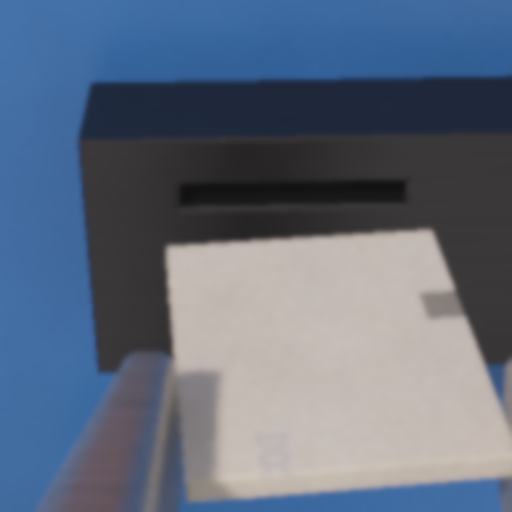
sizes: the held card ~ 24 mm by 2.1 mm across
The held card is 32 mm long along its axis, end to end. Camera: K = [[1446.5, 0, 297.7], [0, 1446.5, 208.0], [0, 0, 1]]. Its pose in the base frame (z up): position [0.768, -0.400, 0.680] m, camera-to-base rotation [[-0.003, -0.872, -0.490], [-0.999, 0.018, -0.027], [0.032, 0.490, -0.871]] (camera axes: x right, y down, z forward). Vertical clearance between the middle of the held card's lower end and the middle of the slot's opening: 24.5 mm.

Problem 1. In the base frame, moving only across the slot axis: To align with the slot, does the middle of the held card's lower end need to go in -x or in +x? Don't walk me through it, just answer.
-x
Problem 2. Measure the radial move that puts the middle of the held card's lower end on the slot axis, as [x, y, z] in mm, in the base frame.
[-8.1, -0.1, 0.0]
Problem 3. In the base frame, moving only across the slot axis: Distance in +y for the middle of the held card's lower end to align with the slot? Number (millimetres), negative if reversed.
0
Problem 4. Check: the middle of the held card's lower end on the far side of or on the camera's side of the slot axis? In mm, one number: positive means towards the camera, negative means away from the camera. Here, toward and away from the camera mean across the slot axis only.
+8
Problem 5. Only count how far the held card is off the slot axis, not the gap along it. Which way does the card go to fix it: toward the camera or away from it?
Away from the camera, 8 mm.
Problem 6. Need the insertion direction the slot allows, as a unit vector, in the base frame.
[0.00, 0.00, -1.00]
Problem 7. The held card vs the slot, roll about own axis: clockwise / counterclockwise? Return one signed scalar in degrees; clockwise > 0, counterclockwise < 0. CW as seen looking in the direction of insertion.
0
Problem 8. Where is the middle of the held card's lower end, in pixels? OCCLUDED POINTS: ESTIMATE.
(300, 247)
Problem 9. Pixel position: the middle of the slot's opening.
(293, 195)
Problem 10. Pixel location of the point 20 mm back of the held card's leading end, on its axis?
(330, 379)
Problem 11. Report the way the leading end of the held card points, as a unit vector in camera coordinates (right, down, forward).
[-0.12, -0.49, 0.86]
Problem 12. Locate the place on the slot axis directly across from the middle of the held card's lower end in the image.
(301, 321)
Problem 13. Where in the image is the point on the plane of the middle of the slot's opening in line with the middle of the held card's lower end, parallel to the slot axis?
(292, 128)
